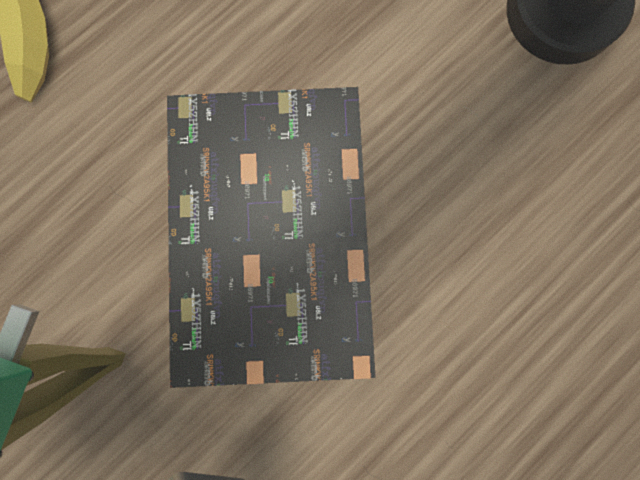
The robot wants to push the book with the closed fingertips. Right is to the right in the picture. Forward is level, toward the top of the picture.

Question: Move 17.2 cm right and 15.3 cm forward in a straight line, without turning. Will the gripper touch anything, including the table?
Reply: Yes
